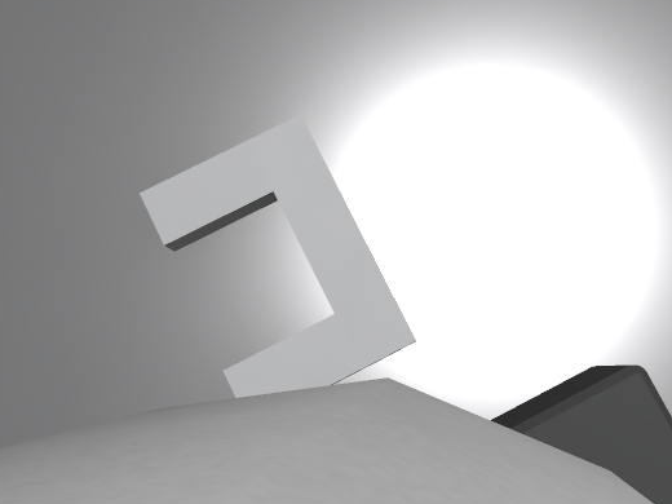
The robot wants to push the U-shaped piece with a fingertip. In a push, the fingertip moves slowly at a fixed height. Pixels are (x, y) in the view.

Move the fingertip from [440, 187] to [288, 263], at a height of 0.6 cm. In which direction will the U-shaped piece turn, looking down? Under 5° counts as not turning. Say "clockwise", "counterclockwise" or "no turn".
no turn
